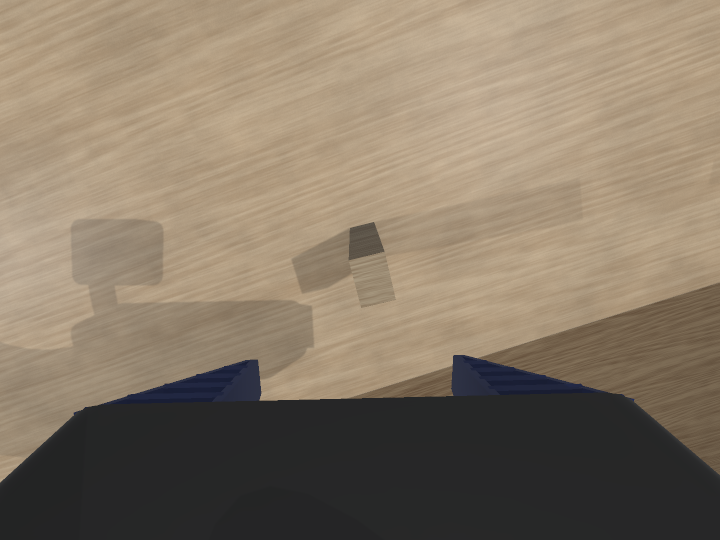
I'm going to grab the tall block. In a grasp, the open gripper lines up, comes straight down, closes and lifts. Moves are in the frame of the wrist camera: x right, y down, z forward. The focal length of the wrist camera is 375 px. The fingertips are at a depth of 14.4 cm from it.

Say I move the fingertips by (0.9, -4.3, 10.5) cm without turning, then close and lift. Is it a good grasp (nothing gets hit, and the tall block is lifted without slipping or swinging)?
Yes

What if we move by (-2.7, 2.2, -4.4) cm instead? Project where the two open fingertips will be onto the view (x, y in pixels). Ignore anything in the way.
(113, 508) and (392, 500)

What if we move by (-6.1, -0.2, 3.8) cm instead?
(153, 349) and (306, 346)

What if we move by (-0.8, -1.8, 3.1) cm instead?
(259, 318) and (417, 315)

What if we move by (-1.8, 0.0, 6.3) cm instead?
(258, 343) and (392, 341)
